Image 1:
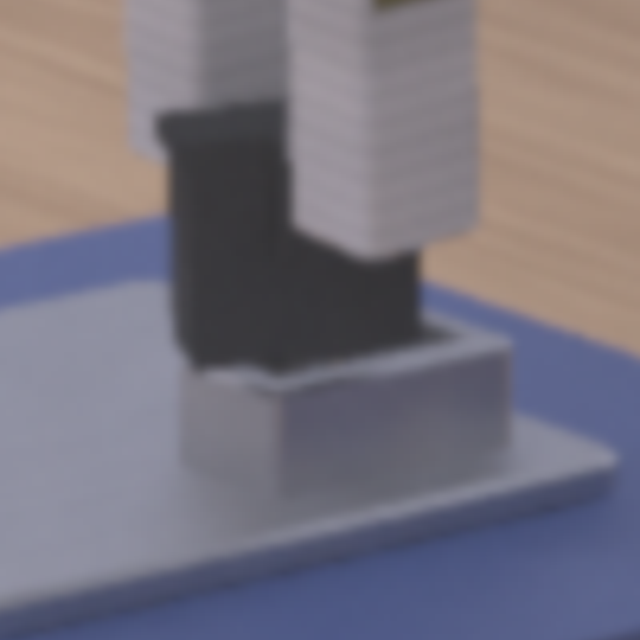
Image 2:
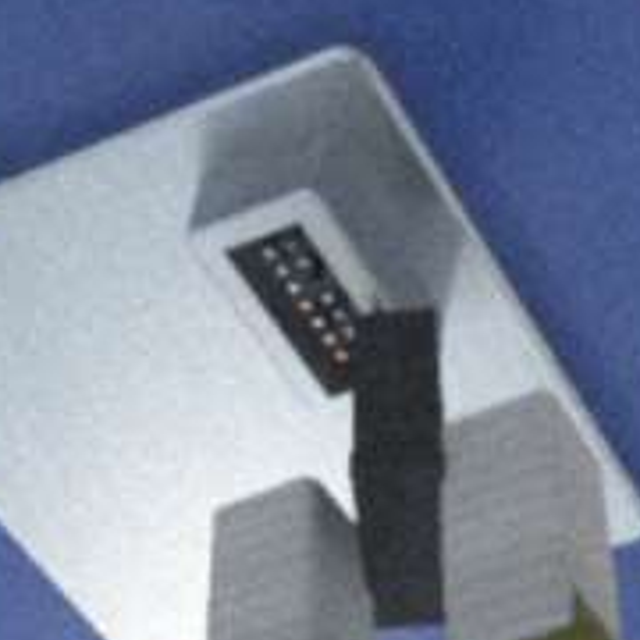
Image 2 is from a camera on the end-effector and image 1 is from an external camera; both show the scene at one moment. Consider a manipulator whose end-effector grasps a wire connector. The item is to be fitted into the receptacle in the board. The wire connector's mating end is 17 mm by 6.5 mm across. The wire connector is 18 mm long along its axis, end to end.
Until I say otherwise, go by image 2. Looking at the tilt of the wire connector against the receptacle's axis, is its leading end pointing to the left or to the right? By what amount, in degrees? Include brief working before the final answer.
Leading end at (402, 383)
10 mm back along its center line: (404, 474)
If it were straight, that would be at (392, 470)
The difference has a component of 12.5 px to the right
At about 12.83 px/mm, that's 12.5 / 12.83 = 1.0 mm
Its tail end leans asin(1.0 / 10) = 6° that way, so its leading end points to the left
=> 6° left
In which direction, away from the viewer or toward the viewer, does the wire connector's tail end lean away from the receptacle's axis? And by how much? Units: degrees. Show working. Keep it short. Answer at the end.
If it were straight, the wire connector would be seen about 43° from end-on
It's seen about 45° from end-on
Its tail end leans 45 - 43 = 2° away from the viewer, so its leading end points toward the viewer
=> 2° away
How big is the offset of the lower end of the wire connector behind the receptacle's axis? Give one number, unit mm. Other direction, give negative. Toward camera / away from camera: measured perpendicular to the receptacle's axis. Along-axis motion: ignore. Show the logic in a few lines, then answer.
Image 2: leading end at (402, 383), receptacle at (314, 314)
Image 1: leading end at (297, 346), receptacle at (345, 347)
Let g be the gap along the axis, d the offset away from image 2's camera, and s the offset to the right in image 2
s ≈ 7.8 mm
In image 2 it looks 4.4 mm out along the axis: 0.66 g + 0.75 d - 0.03 s = 4.4
In image 1 it looks 0.1 mm out along the axis: 0.96 g - 0.02 d - 0.29 s = 0.1
Solving: g = 2.5 mm, d = 3.9 mm
=> 3.9
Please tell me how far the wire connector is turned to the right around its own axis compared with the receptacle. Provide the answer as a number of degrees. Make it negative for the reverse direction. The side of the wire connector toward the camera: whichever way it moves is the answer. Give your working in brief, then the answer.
Across its leading end, its midline runs from (362, 386) to (441, 380)
Matched to the receptacle, that would run from (366, 397) to (437, 370)
So it's rolled about 23° to the right
=> 23
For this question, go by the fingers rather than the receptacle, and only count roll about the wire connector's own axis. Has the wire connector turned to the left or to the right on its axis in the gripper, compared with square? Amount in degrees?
23° right
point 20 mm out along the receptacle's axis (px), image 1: (343, 83)
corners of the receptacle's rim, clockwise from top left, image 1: (219, 357), (409, 315), (469, 337), (279, 379)
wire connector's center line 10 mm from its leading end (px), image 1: (293, 216)
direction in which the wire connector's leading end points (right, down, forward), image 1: [0.05, 0.96, 0.28]
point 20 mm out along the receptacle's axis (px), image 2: (285, 491)
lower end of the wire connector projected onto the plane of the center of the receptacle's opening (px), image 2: (404, 363)
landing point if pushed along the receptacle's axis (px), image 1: (297, 379)
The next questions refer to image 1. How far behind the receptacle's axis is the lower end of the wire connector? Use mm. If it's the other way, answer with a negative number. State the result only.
-8.0
